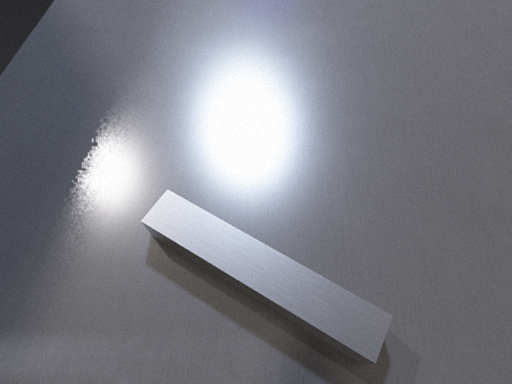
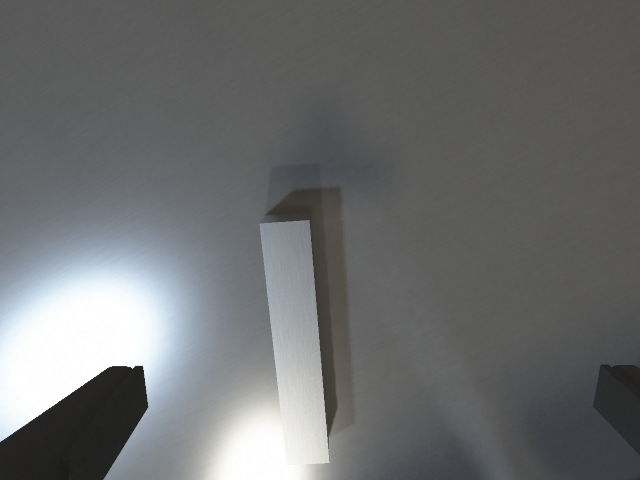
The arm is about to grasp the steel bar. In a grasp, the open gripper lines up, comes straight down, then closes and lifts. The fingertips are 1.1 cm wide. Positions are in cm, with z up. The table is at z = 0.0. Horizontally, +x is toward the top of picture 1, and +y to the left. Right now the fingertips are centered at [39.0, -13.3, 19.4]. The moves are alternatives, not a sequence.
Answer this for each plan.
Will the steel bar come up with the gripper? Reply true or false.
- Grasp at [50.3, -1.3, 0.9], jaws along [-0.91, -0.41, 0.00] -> false
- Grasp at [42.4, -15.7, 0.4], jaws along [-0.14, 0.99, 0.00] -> false
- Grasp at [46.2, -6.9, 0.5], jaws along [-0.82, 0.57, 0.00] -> true
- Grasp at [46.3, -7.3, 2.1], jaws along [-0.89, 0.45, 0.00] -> true
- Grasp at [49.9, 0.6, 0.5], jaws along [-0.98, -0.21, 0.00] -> false
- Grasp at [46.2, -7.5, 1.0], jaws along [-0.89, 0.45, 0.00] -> true
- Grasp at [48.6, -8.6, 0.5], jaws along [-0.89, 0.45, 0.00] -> true
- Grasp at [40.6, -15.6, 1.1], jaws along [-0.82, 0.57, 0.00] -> false
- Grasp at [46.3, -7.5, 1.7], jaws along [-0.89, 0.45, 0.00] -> true
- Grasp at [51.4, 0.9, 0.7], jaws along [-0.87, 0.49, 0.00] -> false
